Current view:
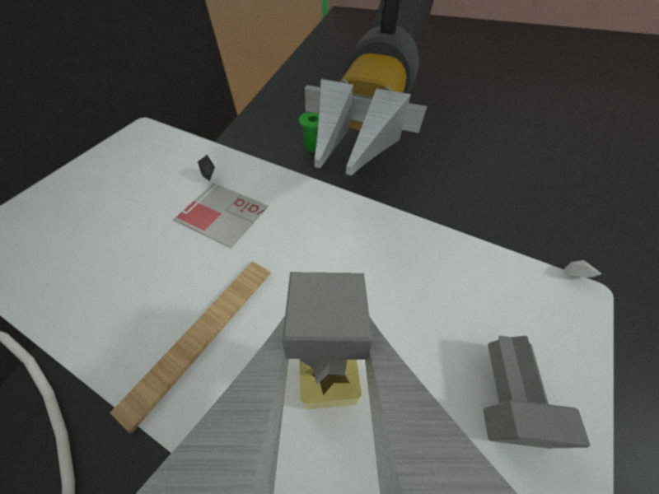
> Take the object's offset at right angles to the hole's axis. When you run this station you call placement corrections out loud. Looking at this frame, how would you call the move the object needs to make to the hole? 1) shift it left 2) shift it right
2

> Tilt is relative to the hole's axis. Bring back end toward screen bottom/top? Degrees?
Toward screen bottom, 10°

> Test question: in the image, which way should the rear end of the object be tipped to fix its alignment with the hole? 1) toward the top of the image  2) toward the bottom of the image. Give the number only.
2

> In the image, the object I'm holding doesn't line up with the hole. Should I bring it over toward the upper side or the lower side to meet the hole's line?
lower

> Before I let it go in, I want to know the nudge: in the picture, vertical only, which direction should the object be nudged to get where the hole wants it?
Down

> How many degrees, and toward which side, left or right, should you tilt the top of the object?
3 degrees, left

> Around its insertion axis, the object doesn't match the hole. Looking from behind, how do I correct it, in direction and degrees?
Counter-clockwise by 5°
